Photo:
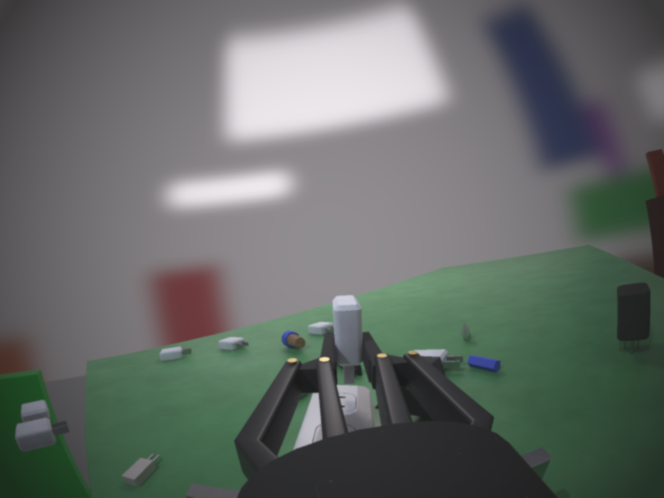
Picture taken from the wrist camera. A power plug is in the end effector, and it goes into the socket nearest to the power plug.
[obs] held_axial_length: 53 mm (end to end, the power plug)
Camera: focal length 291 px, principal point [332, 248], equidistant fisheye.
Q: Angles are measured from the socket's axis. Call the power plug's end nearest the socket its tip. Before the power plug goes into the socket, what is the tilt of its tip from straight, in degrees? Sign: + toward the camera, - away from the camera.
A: -5°
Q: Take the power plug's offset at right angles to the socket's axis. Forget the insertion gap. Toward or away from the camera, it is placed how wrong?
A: Too far away from the camera
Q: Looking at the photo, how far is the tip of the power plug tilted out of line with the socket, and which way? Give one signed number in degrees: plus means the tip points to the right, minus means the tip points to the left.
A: 3°
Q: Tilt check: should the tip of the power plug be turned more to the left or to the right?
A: left
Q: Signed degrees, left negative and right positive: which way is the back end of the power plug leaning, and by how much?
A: -3°
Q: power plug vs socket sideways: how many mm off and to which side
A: 5 mm, right
